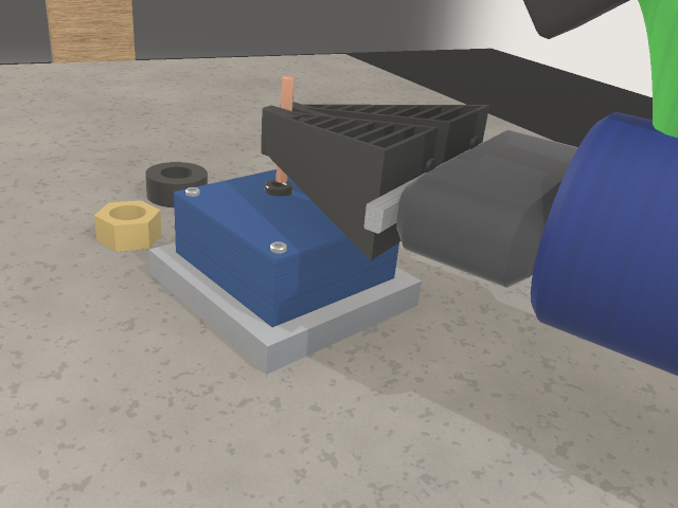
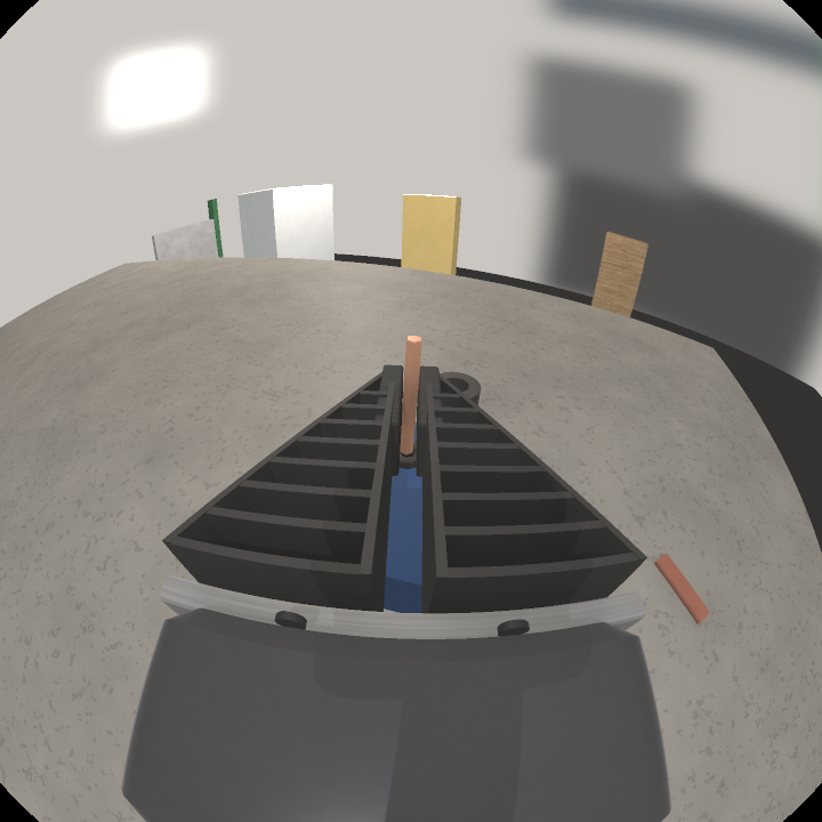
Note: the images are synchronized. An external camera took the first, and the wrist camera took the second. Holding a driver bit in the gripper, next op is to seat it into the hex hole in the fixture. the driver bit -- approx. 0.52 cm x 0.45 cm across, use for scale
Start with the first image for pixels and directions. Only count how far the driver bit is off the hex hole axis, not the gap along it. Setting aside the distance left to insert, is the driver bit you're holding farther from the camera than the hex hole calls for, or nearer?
Nearer
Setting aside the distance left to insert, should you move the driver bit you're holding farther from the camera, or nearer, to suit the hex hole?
Farther
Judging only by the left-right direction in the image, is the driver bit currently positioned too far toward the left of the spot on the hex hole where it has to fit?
No
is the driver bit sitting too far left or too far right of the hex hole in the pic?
too far right
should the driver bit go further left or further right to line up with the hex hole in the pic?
further left
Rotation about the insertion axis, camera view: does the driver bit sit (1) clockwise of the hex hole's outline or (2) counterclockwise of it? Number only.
2
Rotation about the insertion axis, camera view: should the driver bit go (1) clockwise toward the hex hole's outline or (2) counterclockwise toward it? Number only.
1
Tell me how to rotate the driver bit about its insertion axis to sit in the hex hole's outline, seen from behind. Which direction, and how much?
Clockwise, 13 degrees
